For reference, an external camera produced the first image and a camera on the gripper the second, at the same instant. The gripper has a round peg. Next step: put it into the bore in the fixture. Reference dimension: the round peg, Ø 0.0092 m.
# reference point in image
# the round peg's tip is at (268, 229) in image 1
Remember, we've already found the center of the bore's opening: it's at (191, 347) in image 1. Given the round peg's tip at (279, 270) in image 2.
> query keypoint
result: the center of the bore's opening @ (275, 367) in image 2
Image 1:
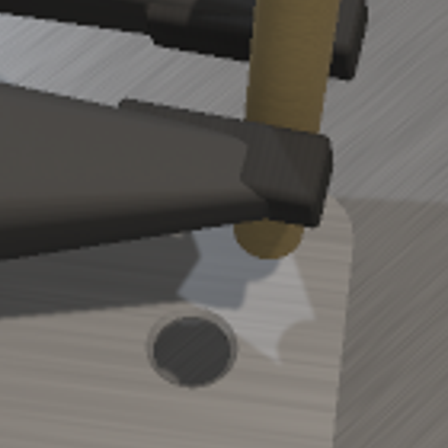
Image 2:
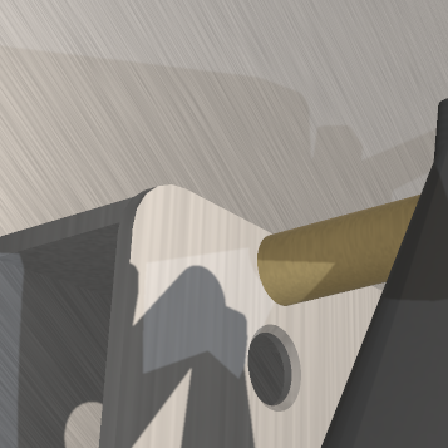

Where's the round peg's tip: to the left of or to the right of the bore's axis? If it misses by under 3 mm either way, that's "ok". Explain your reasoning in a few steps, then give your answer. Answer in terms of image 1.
Tip at (268, 229), bore at (191, 347)
Gap along the axis ≈ 10.1 mm
Pushed straight in, it lands at (264, 268)
Its miss has a component of 65.6 px right
Scale that way ≈ 7.53 px/mm
Offset = 65.6 / 7.53 = 8.7 mm
Final answer: Right
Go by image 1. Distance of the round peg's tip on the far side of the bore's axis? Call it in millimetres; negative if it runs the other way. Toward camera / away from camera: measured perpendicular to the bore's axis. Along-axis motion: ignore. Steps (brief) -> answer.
Image 1: tip at (268, 229), bore at (191, 347)
Image 2: tip at (279, 270), bore at (275, 367)
Let g be the gap along the axis, d the offset away from image 1's camera, and s the offset to the right in image 1
s ≈ 8.7 mm
In image 1 it looks 15.8 mm out along the axis: 0.47 g + 0.88 d - 0.03 s = 15.8
In image 2 it looks 2.5 mm out along the axis: 0.82 g - 0.55 d + 0.15 s = 2.5
Solving: g = 10.1 mm, d = 12.9 mm
Final answer: +12.9
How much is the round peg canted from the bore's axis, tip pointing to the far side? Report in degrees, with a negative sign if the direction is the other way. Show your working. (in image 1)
Tip at (268, 229)
30 mm back along its center line: (285, 98)
If it were straight, that would be at (282, 95)
The difference has a component of 2.5 px to the near side
At about 6.94 px/mm, that's 2.5 / 6.94 = 0.4 mm
Its tail end leans asin(0.4 / 30) = 1° that way, so its tip points to the far side
Final answer: +1
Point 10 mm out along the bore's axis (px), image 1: (193, 309)
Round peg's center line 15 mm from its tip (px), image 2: (385, 243)
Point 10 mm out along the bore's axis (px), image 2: (338, 354)
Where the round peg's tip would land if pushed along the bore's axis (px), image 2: (213, 286)
